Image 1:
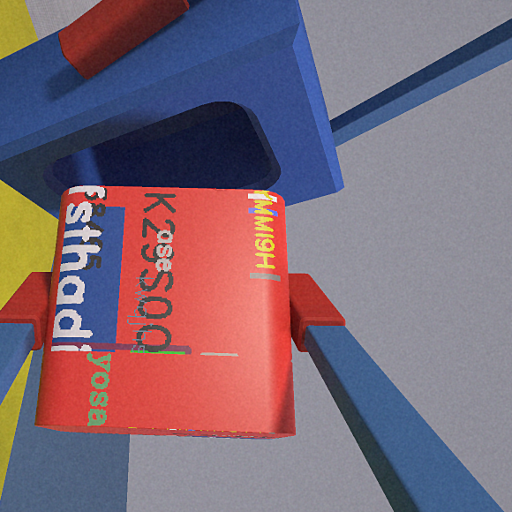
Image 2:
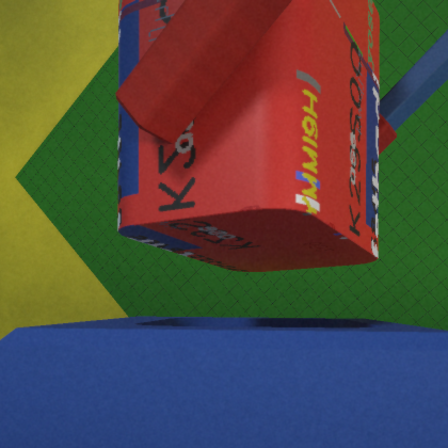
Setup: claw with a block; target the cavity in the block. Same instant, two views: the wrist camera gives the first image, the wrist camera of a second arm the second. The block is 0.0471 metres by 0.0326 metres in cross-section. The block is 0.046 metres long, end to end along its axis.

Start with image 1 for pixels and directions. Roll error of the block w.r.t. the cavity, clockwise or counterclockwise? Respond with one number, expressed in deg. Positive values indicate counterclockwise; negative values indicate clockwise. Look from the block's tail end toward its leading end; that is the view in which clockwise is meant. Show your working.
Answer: Across its leading end, its midline runs from (71, 220) to (275, 225)
Matched to the cavity, that would run from (87, 238) to (273, 205)
So it's rolled about 25° clockwise
Answer: -25
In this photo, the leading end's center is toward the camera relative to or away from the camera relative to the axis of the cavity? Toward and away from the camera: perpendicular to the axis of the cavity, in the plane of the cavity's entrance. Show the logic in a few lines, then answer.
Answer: Image 1: leading end at (172, 223), cavity at (164, 178)
Image 2: leading end at (261, 248), cavity at (258, 321)
Let g be the gap along the axis, d the offset away from image 1's camera, and s the offset to the right in image 1
s ≈ 1.3 mm
In image 1 it looks 10.3 mm out along the axis: 0.83 g + 0.56 d = 10.3
In image 2 it looks 0.3 mm across the axis (right is positive): -0.91 d - 0.41 s = 0.3
Solving: g = 13.0 mm, d = -0.9 mm
Answer: Toward
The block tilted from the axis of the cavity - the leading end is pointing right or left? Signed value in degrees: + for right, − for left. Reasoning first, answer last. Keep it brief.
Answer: Leading end at (172, 223)
30 mm back along its center line: (168, 351)
If it were straight, that would be at (181, 350)
The difference has a component of 13.8 px left
At about 4.77 px/mm, that's 13.8 / 4.77 = 2.9 mm
Its tail end leans asin(2.9 / 30) = 6° that way, so its leading end points right
Answer: +6
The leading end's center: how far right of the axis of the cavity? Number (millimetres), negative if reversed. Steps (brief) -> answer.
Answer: Leading end at (172, 223), cavity at (164, 178)
Gap along the axis ≈ 13.0 mm
Pushed straight in, it lands at (169, 175)
Its miss has a component of 5.2 px right
Scale that way ≈ 4.14 px/mm
Offset = 5.2 / 4.14 = 1.3 mm
Answer: +1.3
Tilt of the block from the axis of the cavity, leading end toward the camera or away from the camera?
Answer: Toward
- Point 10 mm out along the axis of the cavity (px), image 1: (166, 214)
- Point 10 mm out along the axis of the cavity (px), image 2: (259, 265)
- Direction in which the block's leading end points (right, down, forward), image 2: [-0.01, 1.00, 0.01]
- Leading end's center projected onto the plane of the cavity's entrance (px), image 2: (260, 321)
